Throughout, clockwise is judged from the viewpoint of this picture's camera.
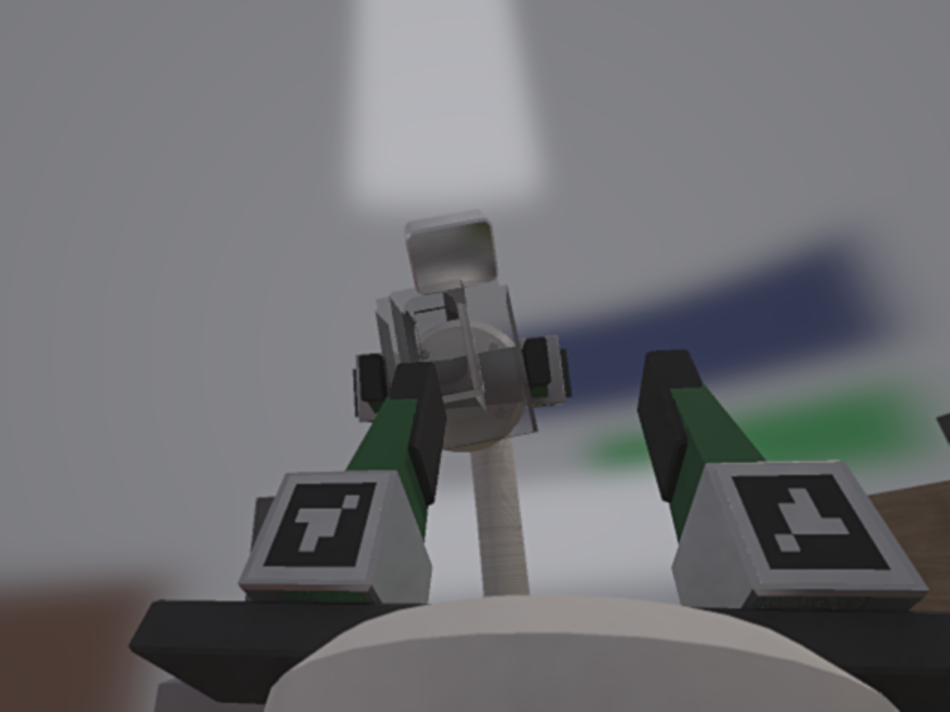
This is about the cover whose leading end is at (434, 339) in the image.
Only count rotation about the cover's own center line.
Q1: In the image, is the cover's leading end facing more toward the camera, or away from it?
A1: Toward

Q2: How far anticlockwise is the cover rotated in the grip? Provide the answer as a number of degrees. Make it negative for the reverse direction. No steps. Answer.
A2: +6

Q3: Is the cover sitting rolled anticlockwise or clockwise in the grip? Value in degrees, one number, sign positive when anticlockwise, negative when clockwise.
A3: +6
